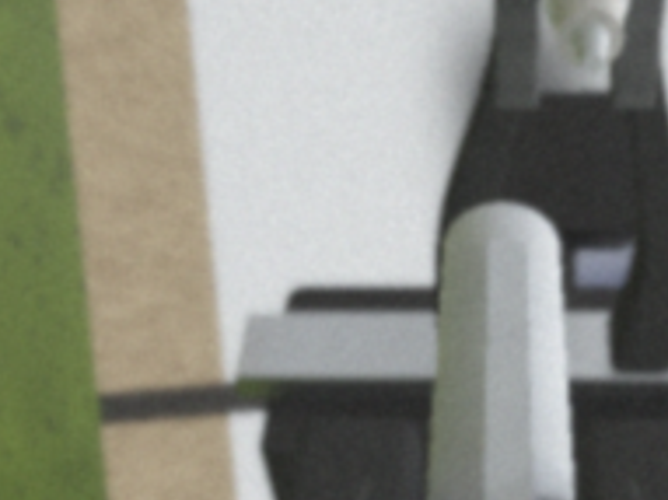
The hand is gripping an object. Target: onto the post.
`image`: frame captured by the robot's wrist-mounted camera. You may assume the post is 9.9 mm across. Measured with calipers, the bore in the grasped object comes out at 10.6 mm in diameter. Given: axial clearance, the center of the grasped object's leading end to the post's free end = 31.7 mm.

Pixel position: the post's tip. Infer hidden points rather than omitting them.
[593, 64]
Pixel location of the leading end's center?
[500, 249]
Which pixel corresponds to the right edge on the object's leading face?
[557, 245]
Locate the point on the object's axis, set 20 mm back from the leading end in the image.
[500, 370]
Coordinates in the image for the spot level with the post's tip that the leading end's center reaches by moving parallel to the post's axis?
[500, 98]
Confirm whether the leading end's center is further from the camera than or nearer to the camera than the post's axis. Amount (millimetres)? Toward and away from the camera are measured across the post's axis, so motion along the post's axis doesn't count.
4.0 mm further
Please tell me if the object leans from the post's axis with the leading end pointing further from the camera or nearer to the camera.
Further
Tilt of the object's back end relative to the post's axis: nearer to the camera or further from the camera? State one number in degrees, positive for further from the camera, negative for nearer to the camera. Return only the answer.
-3
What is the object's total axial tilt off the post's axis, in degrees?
3
